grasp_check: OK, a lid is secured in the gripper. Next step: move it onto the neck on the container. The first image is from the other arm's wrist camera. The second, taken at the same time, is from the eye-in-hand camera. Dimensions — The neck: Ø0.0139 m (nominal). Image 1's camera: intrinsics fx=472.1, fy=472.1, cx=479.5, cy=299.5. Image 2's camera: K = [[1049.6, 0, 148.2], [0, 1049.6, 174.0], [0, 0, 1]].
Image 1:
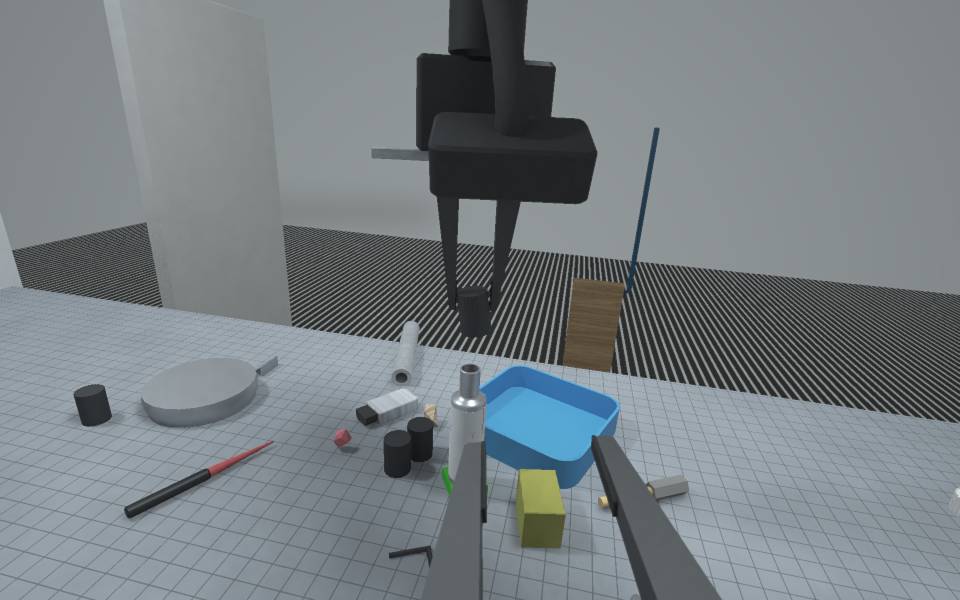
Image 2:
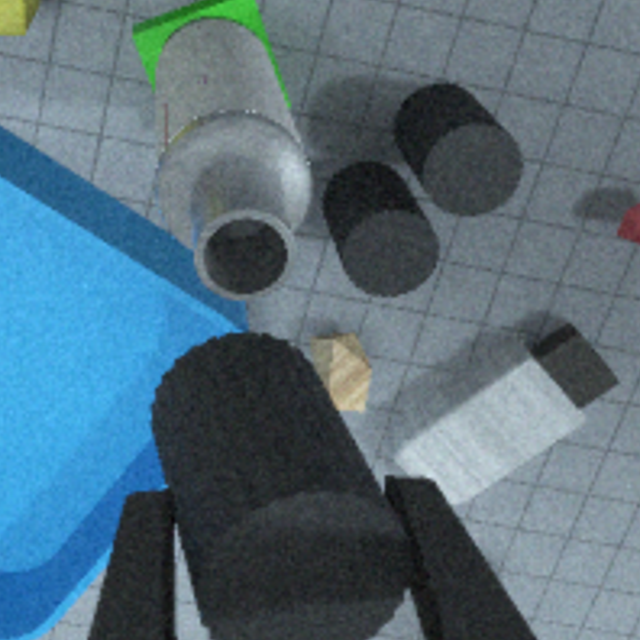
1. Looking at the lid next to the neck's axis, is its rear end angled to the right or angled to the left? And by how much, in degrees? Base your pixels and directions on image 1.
9° left
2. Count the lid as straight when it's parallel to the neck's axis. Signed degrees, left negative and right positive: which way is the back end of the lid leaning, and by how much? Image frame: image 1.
-9°
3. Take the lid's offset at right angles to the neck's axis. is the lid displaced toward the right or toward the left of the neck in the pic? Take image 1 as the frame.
toward the right
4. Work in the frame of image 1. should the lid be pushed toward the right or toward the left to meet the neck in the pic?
toward the left
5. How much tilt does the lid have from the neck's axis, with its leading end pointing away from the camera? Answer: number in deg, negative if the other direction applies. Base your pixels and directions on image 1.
+1
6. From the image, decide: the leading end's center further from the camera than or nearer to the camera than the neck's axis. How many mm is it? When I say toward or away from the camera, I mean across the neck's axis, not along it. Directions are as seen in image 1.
7.7 mm further
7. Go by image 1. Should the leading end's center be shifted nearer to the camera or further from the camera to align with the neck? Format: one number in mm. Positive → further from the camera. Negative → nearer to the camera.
-7.7
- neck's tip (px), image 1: (470, 368)
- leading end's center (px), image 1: (476, 331)
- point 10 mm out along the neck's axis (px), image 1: (471, 355)
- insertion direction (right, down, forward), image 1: [-0.05, 0.94, 0.35]
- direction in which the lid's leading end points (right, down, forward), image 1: [0.10, 0.93, 0.36]
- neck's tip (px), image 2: (245, 257)
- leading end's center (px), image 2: (236, 408)
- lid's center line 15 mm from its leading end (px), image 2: (269, 489)
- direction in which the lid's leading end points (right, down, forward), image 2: [-0.14, -0.36, 0.92]
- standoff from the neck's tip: 24.2 mm
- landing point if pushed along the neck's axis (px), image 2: (224, 306)
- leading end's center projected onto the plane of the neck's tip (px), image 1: (474, 363)
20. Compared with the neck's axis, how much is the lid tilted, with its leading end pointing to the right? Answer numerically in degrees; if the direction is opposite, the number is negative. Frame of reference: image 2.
-9
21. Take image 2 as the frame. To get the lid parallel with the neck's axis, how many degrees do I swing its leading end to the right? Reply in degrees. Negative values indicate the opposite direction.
+9
